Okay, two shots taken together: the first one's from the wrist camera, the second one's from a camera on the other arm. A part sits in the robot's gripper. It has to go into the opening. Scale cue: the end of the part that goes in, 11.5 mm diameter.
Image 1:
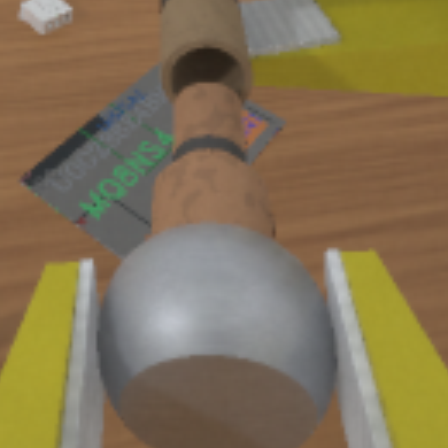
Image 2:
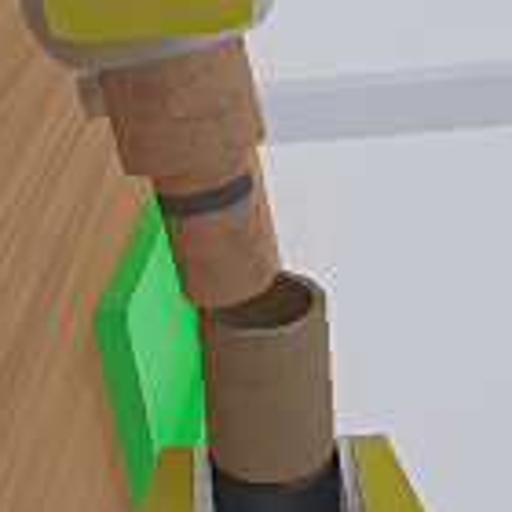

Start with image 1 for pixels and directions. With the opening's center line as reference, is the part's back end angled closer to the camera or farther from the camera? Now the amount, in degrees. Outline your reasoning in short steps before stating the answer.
If it were straight, the part would be seen about 38° from end-on
It's seen about 47° from end-on
Its back end leans 47 - 38 = 9° farther from the camera, so its leading end points closer to the camera
Answer: farther, 9°
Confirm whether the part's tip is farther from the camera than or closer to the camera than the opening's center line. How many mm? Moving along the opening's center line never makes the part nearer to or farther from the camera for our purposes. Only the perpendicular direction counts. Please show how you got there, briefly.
Image 1: leading end at [207, 106], opening at [207, 79]
Image 2: leading end at [228, 284], opening at [260, 300]
Let g be the gap along the axis, d the offset away from image 1's camera, and s the offset to the right in image 1
s ≈ -0.3 mm
In image 1 it looks 4.2 mm out along the axis: 0.59 g + 0.81 d = 4.2
In image 2 it looks 2.1 mm out along the axis: 0.88 g - 0.01 d - 0.48 s = 2.1
Solving: g = 2.3 mm, d = 3.5 mm
Answer: farther, 3.5 mm
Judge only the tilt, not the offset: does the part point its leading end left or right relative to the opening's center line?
right
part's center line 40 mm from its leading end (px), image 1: [215, 358]
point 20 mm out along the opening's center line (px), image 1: [215, 164]
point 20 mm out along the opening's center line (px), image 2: [248, 139]
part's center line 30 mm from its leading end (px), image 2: [167, 42]
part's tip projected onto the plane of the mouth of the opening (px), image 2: [230, 301]
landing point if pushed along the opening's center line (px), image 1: [207, 97]
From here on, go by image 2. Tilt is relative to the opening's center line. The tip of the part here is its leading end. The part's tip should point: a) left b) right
a
